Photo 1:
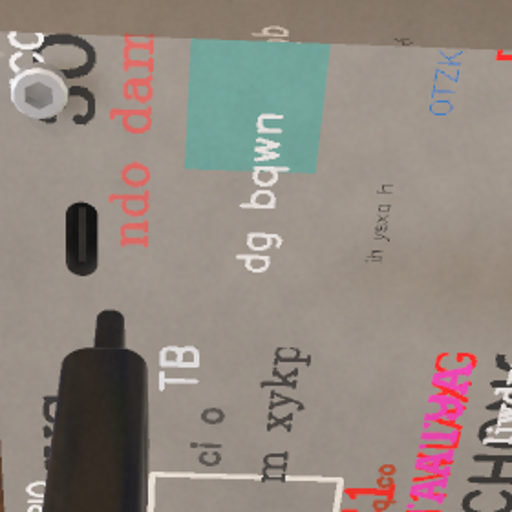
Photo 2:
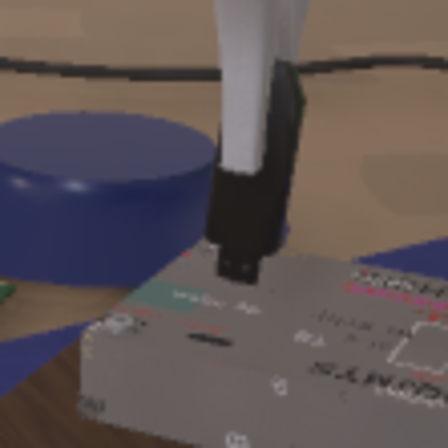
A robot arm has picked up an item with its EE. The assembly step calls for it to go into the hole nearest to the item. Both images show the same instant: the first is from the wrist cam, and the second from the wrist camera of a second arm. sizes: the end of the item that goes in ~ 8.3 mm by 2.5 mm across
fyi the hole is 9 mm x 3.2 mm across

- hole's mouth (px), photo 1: (81, 239)
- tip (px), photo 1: (111, 341)
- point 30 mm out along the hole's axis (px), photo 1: (45, 483)
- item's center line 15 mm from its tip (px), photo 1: (100, 483)
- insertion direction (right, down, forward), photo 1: [0.00, -0.45, 0.89]
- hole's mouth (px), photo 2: (210, 339)
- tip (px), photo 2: (236, 279)
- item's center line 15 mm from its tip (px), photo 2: (248, 203)
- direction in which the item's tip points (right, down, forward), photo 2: [-0.10, 0.88, 0.47]
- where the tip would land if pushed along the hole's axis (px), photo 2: (231, 335)
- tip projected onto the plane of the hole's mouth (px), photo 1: (118, 264)
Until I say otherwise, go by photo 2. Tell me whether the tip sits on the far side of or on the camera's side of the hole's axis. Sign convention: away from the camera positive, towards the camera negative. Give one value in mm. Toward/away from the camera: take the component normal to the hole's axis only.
2
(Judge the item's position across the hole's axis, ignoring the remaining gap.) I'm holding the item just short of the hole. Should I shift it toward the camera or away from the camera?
I should shift it toward the camera.
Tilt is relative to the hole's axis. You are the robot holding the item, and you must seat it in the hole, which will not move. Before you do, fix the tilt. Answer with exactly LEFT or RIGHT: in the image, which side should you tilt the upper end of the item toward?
LEFT
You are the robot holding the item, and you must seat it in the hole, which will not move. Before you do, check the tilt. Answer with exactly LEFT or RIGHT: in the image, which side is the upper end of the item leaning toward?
RIGHT
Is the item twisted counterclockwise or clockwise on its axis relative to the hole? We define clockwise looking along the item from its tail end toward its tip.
counterclockwise
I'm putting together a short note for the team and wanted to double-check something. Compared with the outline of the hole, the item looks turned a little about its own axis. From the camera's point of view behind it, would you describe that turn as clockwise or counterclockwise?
Counterclockwise
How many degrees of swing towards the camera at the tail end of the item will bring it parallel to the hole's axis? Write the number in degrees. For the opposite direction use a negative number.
-1
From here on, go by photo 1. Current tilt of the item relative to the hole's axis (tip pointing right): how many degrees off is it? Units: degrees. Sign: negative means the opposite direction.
-1
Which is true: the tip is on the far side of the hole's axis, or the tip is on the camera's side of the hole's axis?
far side
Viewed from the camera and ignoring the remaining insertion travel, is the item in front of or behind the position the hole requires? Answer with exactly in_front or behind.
behind
